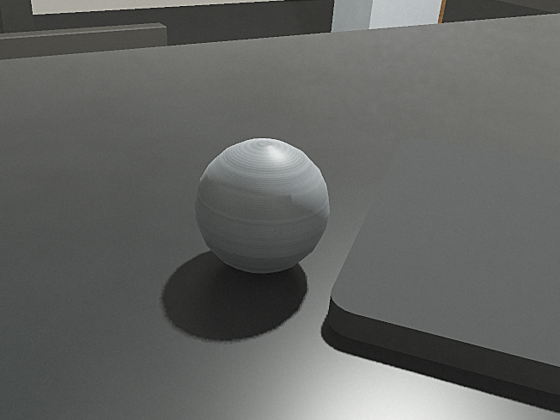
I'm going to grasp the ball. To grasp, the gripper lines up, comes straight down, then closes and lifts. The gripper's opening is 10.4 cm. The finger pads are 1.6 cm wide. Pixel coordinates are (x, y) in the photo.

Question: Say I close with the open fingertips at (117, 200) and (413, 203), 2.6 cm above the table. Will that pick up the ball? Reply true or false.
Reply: true
